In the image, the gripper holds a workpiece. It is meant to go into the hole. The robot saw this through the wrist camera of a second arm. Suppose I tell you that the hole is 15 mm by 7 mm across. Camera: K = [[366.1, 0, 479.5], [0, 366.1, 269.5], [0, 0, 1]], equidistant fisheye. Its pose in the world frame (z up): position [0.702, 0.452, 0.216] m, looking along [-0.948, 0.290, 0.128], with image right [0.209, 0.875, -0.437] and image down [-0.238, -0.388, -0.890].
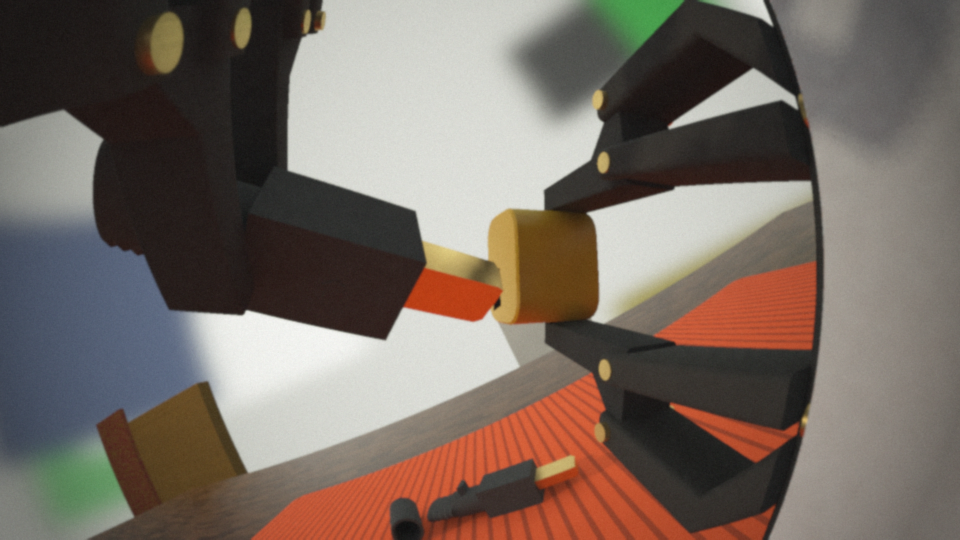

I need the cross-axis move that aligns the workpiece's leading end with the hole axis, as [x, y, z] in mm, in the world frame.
[-30.6, 1.1, 8.2]

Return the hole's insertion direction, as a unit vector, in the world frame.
[-0.07, 0.92, -0.38]

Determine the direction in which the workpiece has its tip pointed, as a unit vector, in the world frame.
[-0.34, 0.78, -0.52]
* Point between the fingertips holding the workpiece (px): [234, 248]

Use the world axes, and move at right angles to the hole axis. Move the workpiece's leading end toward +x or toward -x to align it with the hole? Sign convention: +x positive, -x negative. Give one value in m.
-0.031

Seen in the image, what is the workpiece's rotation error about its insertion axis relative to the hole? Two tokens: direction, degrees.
clockwise 43

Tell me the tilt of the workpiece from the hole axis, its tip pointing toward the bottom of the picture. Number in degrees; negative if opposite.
13

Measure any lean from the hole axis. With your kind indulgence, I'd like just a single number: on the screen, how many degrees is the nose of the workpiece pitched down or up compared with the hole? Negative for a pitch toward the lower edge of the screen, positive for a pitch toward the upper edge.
-13°
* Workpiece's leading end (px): [489, 297]
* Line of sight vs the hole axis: 71°
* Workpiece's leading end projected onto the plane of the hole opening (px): [541, 295]

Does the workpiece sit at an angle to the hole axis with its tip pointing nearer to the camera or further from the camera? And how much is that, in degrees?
Further, 14°

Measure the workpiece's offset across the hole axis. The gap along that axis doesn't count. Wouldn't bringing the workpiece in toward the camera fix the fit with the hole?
No
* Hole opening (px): [496, 287]
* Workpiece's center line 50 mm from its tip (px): [254, 236]
